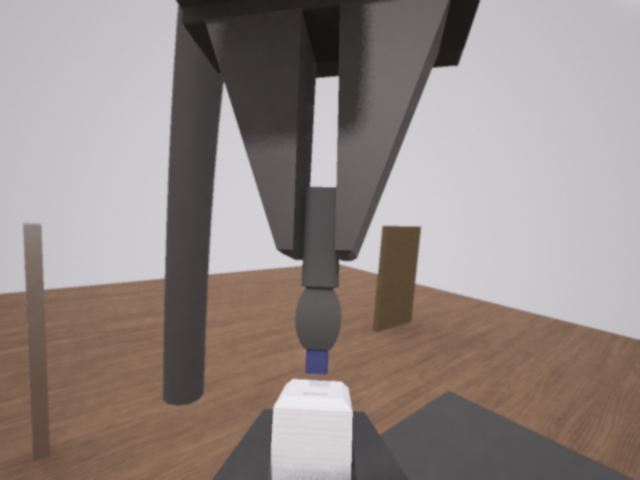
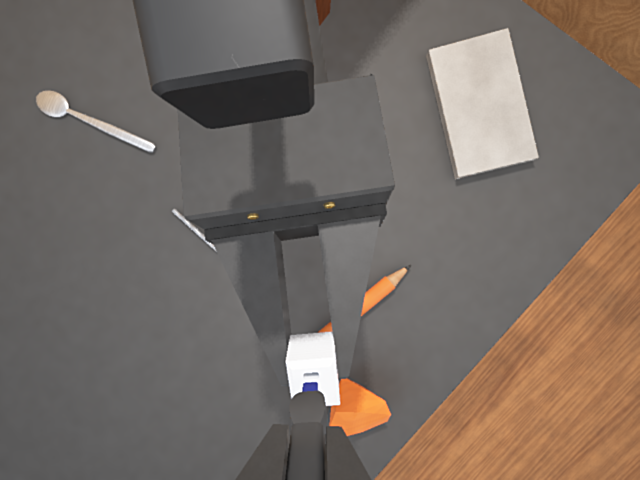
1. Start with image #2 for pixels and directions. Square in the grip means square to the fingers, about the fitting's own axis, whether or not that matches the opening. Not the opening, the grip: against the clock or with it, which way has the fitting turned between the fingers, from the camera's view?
against
